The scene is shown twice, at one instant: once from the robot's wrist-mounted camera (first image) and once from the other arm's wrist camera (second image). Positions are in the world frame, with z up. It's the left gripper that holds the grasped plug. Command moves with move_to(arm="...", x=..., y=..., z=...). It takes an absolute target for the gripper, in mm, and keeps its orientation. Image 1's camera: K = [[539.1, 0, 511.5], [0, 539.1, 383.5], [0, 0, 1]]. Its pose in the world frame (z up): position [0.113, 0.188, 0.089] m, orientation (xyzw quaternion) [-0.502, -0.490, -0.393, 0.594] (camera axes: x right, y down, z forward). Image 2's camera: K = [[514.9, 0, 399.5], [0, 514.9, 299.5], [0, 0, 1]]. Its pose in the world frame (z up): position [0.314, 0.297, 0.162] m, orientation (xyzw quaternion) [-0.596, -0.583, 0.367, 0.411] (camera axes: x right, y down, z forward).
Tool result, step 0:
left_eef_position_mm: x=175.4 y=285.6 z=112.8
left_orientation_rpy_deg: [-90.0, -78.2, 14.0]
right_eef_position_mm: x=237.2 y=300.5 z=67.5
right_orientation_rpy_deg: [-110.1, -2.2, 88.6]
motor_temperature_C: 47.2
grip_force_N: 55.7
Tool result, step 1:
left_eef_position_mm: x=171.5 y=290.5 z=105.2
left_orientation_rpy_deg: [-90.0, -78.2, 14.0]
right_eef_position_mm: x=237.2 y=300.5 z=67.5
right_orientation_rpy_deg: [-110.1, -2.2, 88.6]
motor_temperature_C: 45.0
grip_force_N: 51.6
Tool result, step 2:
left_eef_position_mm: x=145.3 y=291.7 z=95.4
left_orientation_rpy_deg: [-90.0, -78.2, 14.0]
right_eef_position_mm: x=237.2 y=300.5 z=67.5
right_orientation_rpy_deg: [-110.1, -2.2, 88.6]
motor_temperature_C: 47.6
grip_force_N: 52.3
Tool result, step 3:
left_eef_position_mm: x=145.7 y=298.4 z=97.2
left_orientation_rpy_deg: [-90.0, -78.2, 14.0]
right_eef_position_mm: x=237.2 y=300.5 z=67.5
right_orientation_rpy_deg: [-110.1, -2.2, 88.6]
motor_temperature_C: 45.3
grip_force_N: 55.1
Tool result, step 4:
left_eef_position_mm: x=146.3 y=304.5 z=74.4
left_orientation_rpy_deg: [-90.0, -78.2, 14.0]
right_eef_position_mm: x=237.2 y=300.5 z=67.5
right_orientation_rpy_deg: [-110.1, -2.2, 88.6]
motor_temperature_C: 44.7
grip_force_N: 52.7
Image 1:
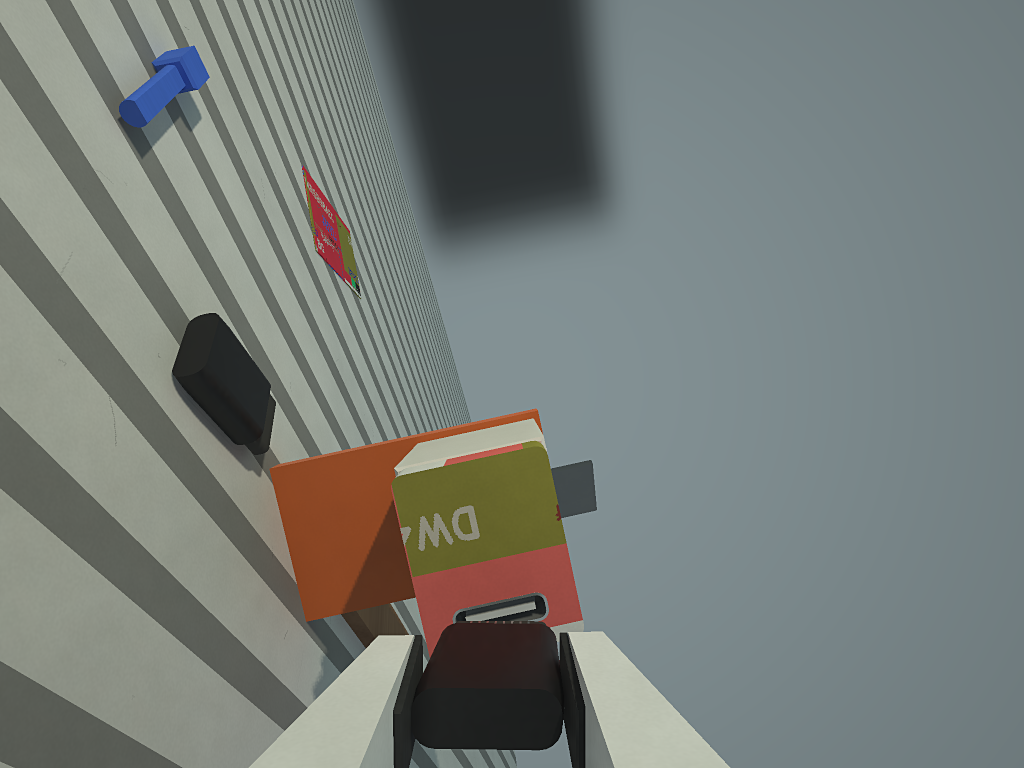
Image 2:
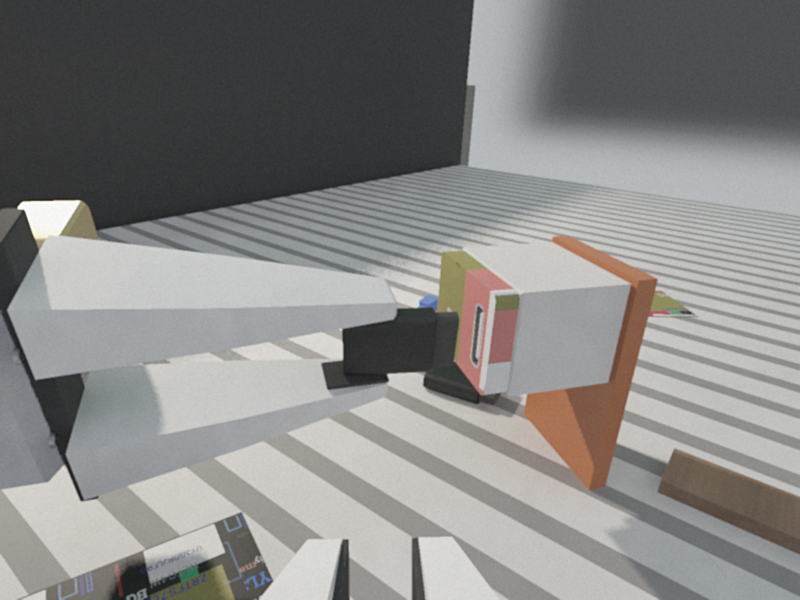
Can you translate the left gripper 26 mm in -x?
move_to(arm="left", x=120.3, y=304.5, z=74.4)
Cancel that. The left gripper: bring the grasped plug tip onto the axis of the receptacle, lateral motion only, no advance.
move_to(arm="left", x=146.2, y=304.5, z=74.6)
